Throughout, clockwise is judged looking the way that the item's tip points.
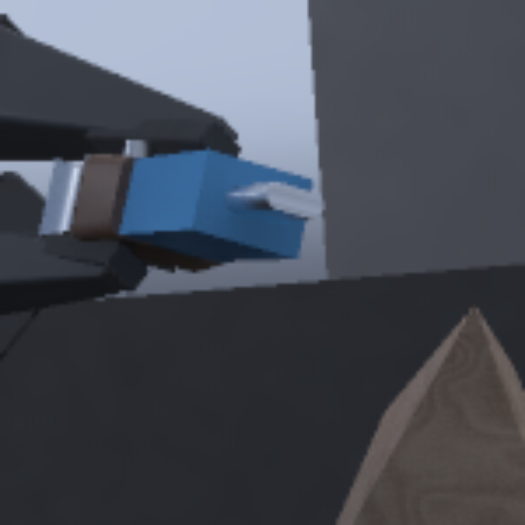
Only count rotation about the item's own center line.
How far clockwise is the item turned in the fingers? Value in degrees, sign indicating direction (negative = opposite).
+27
